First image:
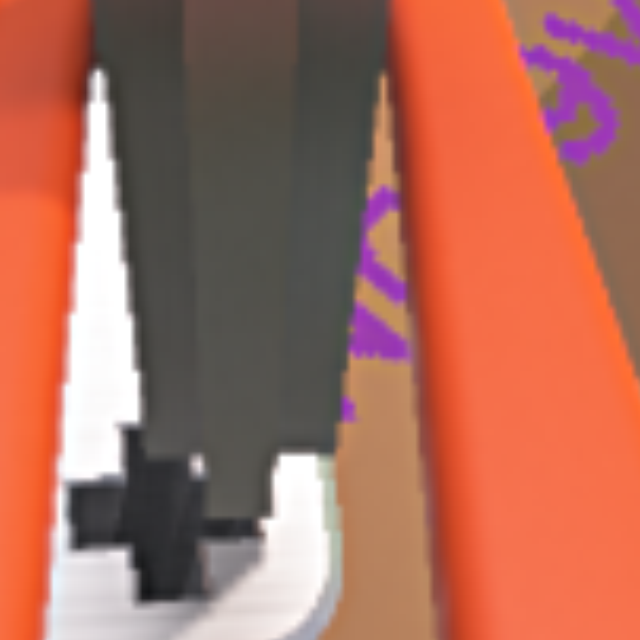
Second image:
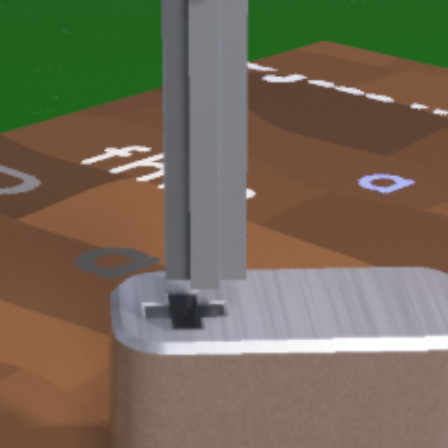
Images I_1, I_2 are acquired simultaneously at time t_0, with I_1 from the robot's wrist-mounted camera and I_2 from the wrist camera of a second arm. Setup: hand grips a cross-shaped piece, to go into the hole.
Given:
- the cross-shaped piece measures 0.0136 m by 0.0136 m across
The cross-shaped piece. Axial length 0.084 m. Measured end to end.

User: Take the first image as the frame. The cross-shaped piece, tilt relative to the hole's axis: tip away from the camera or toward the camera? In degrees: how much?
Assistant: Away, 4°

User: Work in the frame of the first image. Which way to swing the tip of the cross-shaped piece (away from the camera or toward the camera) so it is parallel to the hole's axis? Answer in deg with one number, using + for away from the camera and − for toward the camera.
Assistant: -4

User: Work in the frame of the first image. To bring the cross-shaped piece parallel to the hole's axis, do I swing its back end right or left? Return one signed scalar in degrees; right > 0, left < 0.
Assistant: 6

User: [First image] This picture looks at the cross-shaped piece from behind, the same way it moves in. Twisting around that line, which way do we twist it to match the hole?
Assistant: Counterclockwise.

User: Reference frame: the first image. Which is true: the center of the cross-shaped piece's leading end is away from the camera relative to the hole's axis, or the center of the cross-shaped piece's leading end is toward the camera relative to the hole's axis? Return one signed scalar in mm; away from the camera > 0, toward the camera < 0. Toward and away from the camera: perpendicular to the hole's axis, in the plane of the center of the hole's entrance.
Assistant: 4.5

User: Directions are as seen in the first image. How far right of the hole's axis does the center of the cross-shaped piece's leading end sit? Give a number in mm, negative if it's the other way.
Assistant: 3.7

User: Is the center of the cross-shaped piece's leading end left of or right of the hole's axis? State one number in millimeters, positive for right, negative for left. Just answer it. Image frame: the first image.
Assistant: 3.7
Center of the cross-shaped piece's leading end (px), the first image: (240, 425)
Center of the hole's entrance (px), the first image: (163, 509)
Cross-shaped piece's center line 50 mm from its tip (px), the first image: (240, 106)
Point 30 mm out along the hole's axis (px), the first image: (203, 354)
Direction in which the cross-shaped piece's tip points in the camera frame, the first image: [0.00, 0.50, 0.87]
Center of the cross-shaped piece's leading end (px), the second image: (205, 275)
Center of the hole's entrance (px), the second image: (184, 309)
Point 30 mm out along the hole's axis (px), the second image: (189, 148)
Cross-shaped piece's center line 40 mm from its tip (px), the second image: (204, 39)
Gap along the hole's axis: 9.1 mm
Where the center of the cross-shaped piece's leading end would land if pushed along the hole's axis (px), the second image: (204, 322)
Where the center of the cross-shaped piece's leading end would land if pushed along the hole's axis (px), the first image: (226, 468)

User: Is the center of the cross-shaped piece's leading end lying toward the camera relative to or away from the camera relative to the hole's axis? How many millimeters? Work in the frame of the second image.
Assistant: Toward, 4.8 mm

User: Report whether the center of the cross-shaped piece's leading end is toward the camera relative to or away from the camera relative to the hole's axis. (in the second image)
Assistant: Toward
